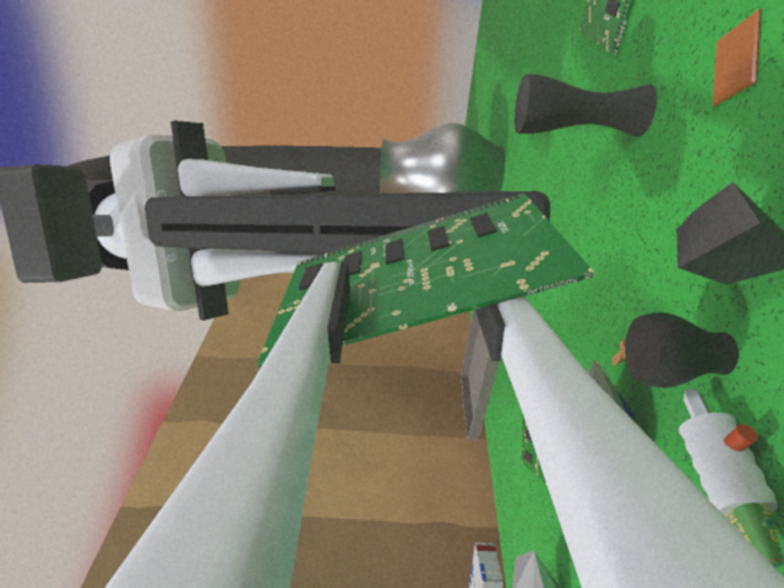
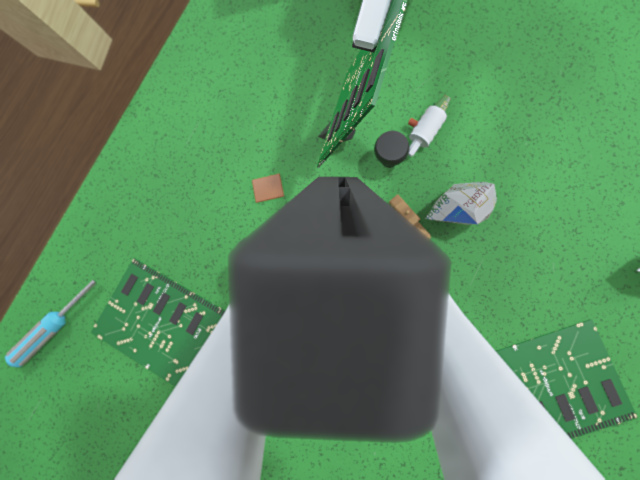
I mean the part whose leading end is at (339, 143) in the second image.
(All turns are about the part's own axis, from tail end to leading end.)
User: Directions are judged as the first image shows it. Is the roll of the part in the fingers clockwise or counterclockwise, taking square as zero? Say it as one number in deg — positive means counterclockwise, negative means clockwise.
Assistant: 17
